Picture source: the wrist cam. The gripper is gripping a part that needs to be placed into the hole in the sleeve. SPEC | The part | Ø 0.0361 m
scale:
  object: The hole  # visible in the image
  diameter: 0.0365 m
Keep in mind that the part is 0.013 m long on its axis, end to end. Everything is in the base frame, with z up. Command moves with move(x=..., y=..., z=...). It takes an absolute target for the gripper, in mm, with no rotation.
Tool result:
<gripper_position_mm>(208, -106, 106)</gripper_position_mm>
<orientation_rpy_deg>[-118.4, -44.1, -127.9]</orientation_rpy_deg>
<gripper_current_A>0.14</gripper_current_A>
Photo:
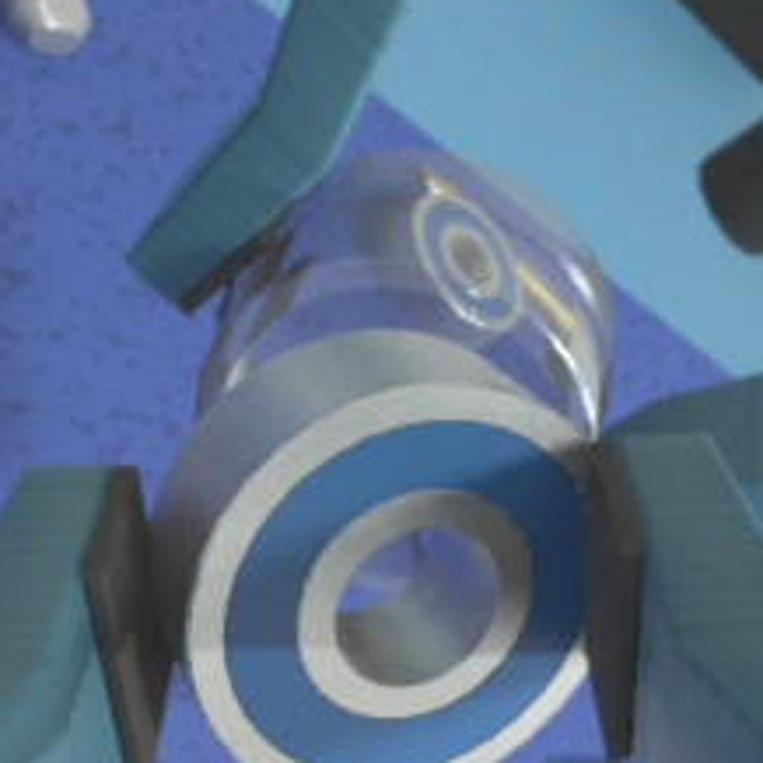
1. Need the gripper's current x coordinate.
208
